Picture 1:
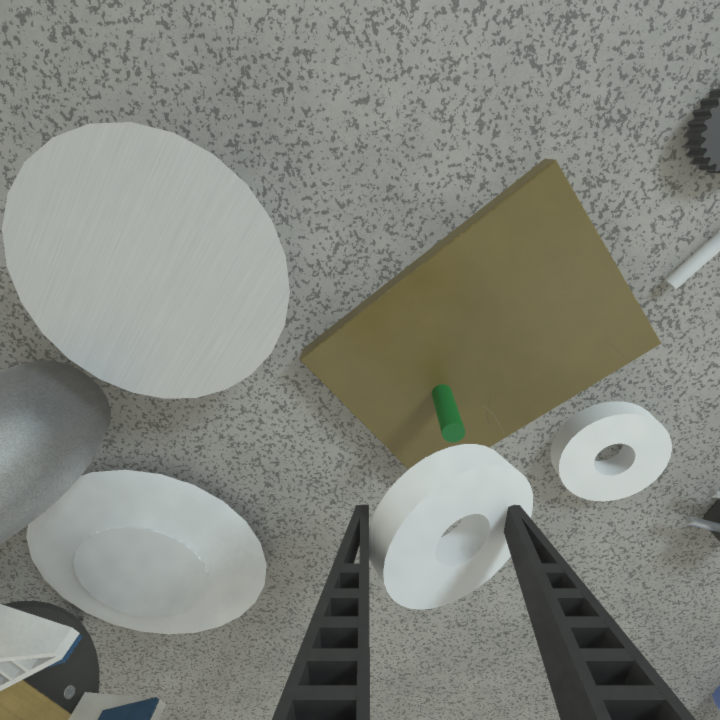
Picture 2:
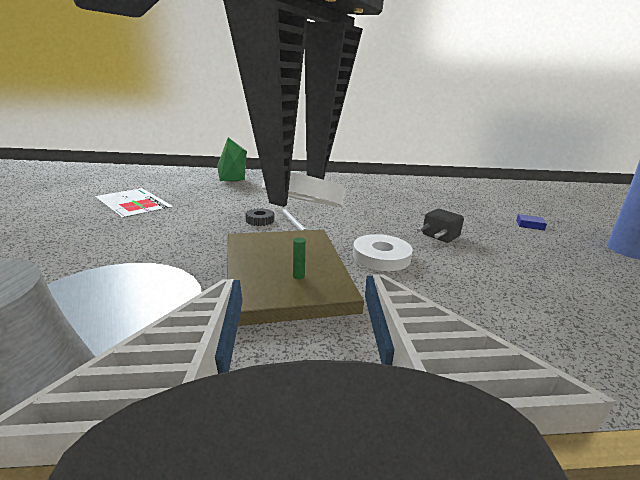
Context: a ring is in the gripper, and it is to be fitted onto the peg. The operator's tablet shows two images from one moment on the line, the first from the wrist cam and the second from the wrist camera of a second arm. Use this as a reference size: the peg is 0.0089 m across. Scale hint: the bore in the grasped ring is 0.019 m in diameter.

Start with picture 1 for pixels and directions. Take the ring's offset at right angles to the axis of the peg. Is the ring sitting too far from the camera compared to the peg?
Yes

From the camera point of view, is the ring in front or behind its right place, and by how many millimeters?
Behind, 3.5 mm

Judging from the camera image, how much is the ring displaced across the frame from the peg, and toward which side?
10.4 mm toward the left

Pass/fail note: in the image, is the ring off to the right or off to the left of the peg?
Off to the left

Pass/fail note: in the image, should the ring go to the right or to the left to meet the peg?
To the right

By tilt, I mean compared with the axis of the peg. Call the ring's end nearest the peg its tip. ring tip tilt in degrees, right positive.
-24

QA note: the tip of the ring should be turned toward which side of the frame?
Right

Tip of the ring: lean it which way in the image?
Right
